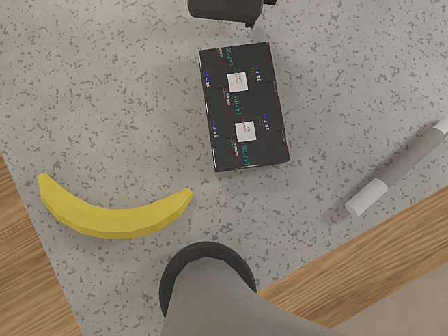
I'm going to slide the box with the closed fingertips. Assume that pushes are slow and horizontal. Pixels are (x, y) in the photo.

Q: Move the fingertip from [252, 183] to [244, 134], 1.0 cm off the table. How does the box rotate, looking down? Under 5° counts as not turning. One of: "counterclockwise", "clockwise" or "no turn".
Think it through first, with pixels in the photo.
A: In the photo, it goes mostly up.
The center of mass is at [241, 107].
The push's line passes through the center of mass.
Pushing up, through the center of mass, slides it with almost no turn.
Answer: no turn
